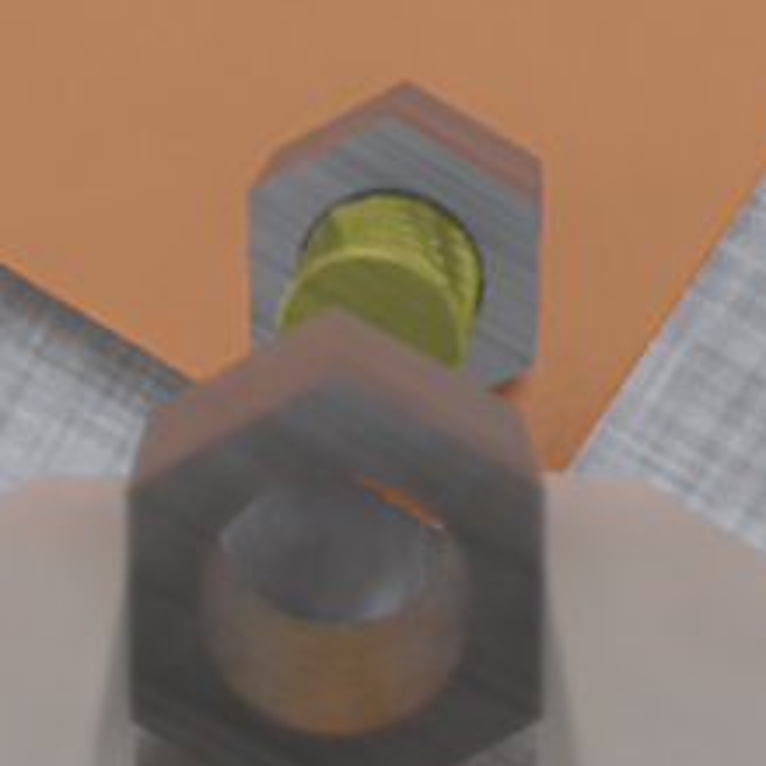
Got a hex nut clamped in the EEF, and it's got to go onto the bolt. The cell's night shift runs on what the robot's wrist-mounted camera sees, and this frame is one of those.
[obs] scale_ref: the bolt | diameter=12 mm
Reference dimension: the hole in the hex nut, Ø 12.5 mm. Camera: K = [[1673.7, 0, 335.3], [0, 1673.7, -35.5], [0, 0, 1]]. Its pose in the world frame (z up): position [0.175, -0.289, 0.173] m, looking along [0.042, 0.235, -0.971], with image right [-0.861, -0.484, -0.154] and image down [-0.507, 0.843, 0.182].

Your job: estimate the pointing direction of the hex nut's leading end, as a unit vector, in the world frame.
[0.09, 0.15, -0.98]

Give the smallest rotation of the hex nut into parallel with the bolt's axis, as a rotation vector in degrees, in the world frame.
[-9, 5, 0]

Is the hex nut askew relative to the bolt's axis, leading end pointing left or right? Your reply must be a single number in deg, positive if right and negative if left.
-7.1

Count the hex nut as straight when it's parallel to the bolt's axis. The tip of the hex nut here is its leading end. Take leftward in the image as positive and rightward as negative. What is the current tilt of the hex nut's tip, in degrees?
7.1°

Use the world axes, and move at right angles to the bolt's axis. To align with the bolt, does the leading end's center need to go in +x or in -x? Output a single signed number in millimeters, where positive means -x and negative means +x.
-2

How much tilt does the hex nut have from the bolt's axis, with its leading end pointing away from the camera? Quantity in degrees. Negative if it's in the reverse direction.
7.3

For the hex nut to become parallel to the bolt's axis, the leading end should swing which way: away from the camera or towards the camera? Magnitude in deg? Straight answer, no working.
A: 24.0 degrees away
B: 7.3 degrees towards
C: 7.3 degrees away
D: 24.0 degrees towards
B

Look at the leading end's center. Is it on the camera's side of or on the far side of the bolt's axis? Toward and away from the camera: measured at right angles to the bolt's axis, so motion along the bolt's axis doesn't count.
Far side

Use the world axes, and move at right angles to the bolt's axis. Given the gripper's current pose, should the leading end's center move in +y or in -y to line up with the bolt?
-y

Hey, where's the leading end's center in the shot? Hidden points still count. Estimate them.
(335, 510)

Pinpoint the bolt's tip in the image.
(368, 341)

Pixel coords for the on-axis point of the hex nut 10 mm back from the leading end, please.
(335, 602)

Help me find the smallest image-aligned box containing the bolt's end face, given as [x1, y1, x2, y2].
[275, 251, 463, 430]

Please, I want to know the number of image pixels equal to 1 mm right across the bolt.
16.7

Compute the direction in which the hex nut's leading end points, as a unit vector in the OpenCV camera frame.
[0.00, -0.10, 1.00]

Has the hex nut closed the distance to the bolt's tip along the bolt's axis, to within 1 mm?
No

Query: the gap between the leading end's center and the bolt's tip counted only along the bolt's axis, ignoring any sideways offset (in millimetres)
14 mm

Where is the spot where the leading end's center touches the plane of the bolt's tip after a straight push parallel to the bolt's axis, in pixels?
(372, 392)

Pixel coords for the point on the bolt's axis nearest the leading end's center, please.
(330, 453)

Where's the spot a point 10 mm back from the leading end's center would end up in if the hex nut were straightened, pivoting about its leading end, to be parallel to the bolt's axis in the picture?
(302, 618)
